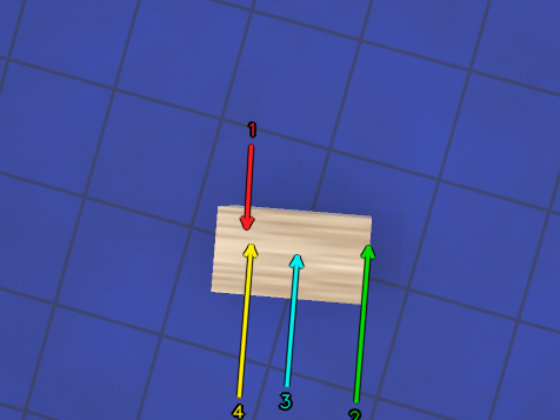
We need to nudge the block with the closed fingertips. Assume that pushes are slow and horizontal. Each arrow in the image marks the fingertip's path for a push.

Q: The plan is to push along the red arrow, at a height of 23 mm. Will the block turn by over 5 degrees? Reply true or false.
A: true
